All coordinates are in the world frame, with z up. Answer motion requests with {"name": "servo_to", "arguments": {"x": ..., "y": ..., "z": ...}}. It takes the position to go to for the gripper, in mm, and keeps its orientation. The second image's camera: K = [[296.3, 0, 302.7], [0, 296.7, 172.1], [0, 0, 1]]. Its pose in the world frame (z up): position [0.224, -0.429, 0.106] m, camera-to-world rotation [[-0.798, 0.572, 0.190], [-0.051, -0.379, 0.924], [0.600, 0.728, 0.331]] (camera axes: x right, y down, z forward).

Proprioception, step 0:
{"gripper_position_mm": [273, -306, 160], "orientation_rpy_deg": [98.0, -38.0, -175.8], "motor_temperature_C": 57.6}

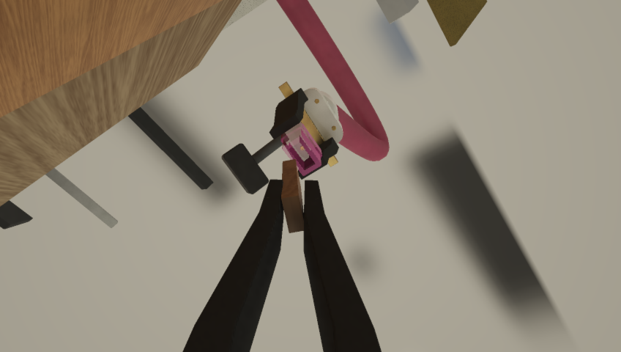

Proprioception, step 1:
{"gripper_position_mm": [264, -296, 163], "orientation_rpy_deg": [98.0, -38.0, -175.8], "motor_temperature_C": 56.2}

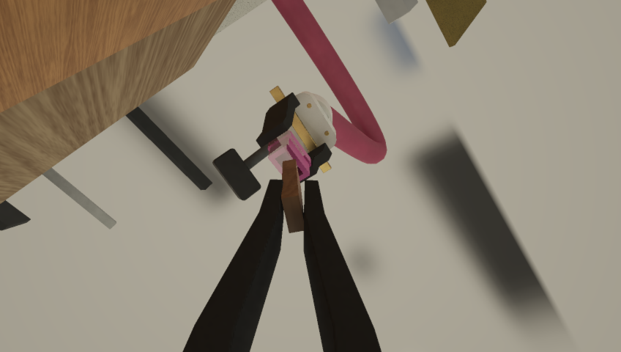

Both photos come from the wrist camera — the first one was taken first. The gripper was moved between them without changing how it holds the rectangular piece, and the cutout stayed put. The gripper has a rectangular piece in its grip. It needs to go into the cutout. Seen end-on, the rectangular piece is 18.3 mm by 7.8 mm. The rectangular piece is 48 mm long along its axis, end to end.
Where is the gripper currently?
[264, -296, 163]
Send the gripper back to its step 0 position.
{"name": "servo_to", "arguments": {"x": 273, "y": -306, "z": 160}}
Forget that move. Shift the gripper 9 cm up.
{"name": "servo_to", "arguments": {"x": 264, "y": -296, "z": 253}}
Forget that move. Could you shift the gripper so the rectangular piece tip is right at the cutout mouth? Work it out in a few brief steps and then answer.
Now at [264, -296, 163]
Move by [2, 18, 1]
x: 264 + 2 = 266
y: -296 + 18 = -278
z: 163 + 1 = 164
So: {"name": "servo_to", "arguments": {"x": 266, "y": -278, "z": 164}}
